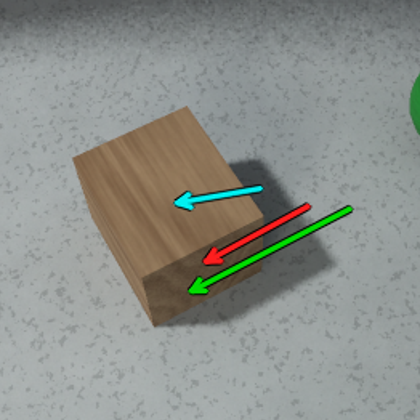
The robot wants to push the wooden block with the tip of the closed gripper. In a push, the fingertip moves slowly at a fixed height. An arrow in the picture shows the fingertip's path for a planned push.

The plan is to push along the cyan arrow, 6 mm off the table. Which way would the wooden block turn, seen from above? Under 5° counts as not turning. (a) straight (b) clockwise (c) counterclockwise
c
